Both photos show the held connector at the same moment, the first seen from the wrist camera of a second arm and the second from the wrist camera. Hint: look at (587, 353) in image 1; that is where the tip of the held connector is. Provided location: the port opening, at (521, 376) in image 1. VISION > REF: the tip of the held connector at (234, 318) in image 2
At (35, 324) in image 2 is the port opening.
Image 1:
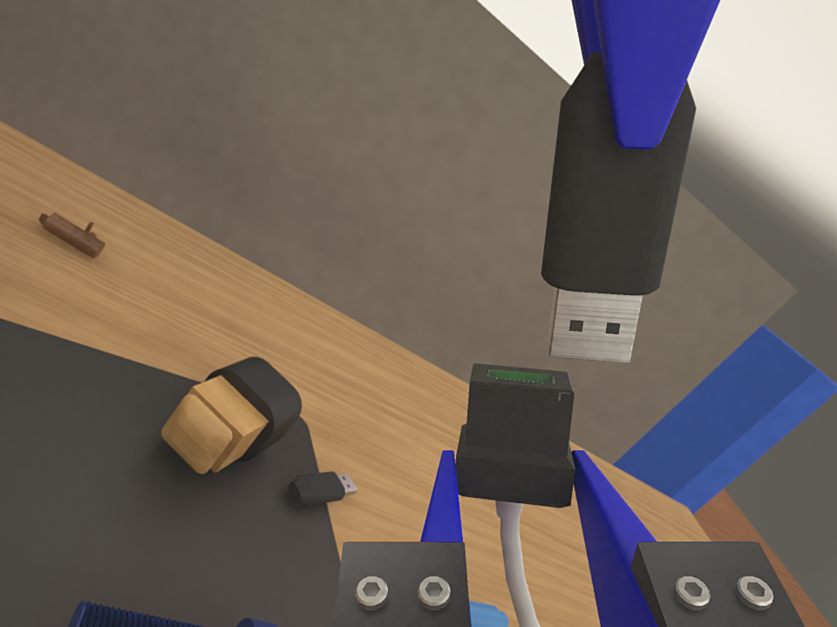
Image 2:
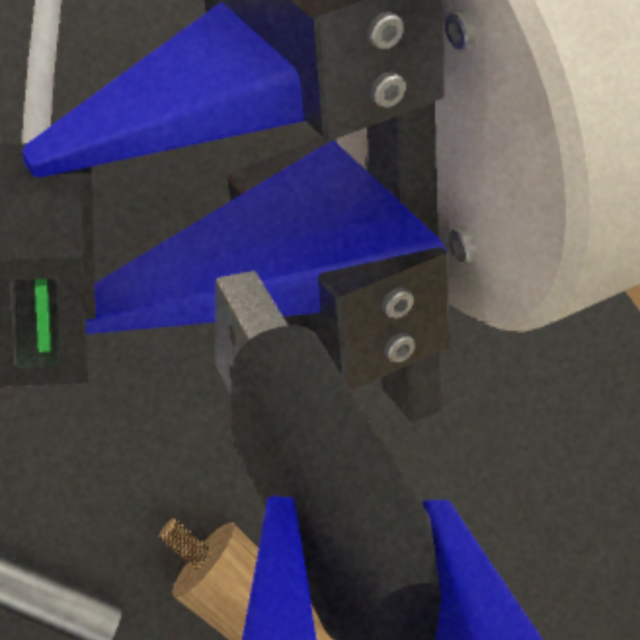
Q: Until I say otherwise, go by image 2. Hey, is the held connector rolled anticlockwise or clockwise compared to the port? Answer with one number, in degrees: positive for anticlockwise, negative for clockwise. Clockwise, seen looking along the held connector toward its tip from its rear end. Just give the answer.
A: 2
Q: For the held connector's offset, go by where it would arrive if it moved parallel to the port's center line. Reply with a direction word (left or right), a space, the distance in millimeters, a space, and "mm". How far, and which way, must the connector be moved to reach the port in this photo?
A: left 22.1 mm
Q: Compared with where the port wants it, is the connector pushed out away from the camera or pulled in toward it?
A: Pulled in
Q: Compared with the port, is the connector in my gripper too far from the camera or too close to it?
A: It's too close to the camera.
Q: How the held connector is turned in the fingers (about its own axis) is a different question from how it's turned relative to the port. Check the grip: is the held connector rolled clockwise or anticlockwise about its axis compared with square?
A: anticlockwise
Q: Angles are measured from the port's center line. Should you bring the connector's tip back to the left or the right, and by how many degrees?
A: The right, 12°
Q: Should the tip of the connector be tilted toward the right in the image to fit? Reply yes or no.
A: yes
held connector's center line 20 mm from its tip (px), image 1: (607, 229)
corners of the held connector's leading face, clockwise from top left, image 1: (546, 343), (624, 349), (629, 364), (548, 357)
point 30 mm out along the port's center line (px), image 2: (36, 514)
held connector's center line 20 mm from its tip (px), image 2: (303, 443)
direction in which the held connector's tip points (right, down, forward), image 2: [-0.29, -0.51, 0.81]
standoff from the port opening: 11.8 mm
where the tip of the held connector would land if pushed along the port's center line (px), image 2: (221, 254)
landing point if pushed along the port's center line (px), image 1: (578, 424)
